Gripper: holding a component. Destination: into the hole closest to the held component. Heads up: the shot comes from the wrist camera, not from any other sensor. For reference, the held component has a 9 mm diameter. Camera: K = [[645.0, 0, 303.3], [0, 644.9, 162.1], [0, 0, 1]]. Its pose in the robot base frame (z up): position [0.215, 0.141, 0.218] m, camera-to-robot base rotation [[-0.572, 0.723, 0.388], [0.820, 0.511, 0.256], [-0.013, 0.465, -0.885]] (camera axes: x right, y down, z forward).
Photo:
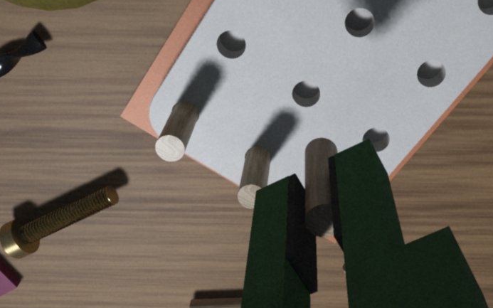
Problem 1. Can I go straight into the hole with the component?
Not yet. Shift the component 4.6 mm to the left and 0.6 mm further from the camera. Then guide it straight in.
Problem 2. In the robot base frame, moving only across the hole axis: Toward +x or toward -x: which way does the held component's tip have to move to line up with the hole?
+x
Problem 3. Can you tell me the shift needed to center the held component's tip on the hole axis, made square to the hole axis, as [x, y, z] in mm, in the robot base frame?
[3.1, -3.4, 0.0]
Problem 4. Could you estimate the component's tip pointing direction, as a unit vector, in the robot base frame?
[0.01, -0.01, -1.00]
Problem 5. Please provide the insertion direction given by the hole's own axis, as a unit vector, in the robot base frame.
[0.00, 0.00, -1.00]
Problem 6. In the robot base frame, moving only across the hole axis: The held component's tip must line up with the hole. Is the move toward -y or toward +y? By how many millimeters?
3.4 mm -y
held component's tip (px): (321, 152)
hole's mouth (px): (306, 93)
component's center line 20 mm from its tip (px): (323, 189)
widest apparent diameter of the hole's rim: 28 px
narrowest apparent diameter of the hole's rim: 26 px
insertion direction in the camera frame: [0.01, -0.46, 0.89]
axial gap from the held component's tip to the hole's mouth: 44.7 mm
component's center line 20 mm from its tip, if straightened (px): (322, 189)
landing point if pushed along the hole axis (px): (319, 92)
